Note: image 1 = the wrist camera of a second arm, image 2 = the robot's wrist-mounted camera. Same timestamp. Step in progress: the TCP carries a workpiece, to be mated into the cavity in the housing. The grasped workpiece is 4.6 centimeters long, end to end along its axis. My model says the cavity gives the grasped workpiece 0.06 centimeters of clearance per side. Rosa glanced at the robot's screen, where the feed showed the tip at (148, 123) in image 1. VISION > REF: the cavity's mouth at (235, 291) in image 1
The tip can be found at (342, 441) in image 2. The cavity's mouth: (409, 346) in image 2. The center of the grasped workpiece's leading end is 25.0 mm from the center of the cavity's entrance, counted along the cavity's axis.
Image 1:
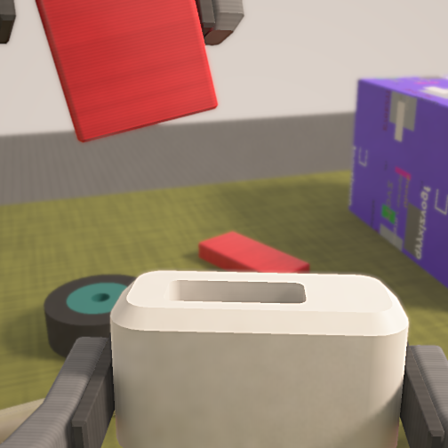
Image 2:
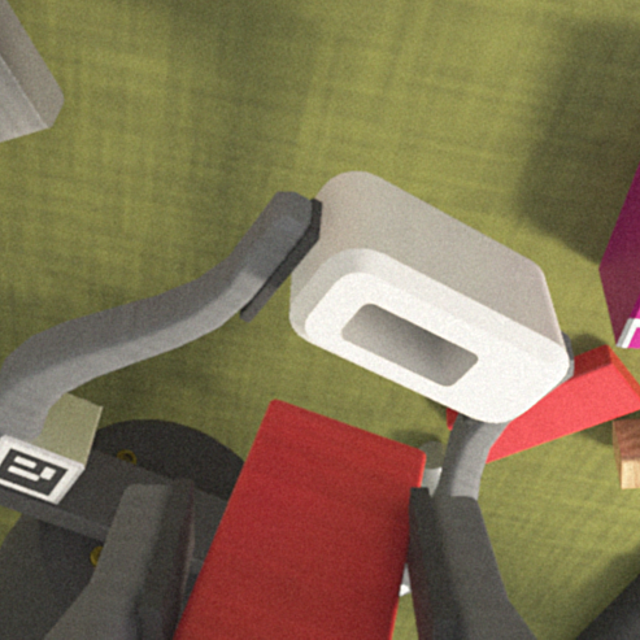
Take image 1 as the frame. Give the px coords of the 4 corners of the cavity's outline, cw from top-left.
(170, 279), (303, 282), (307, 303), (161, 300)
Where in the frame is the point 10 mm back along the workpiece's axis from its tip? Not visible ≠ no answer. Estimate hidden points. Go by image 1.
(129, 52)
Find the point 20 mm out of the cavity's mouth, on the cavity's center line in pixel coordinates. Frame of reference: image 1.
(236, 160)
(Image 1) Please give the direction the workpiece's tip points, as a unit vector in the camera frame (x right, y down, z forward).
[0.21, 0.93, 0.31]
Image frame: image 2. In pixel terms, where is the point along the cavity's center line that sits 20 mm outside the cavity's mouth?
(420, 449)
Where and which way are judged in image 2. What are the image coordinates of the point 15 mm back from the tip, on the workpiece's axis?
(314, 535)
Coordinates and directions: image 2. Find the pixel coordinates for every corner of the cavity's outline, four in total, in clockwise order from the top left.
(366, 299), (483, 357), (449, 390), (335, 336)
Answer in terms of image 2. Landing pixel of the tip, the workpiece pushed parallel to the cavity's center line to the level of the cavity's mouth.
(340, 310)
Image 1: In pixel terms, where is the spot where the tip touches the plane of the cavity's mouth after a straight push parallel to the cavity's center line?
(153, 288)
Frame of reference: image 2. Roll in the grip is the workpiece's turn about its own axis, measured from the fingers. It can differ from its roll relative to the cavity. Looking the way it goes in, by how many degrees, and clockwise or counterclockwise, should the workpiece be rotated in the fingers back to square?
It should be rotated 12.3° counterclockwise back to square.
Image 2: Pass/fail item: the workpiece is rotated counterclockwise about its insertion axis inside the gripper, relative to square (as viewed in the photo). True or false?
False
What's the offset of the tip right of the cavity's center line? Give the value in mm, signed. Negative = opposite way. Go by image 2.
-9.8
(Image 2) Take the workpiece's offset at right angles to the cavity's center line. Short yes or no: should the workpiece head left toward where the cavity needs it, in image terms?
No
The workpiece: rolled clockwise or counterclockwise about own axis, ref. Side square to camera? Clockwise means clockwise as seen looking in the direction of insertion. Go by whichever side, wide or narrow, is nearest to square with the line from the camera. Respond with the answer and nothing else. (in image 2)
clockwise
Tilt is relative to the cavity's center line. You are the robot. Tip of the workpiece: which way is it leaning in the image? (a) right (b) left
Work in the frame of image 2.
a
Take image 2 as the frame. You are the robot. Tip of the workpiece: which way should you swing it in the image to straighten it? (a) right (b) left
b
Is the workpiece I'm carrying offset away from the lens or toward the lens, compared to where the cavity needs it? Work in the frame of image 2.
It's offset toward the lens.
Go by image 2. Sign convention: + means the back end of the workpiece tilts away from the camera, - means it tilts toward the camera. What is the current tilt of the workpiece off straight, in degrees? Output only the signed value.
-5.7
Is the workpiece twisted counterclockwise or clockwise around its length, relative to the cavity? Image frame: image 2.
counterclockwise
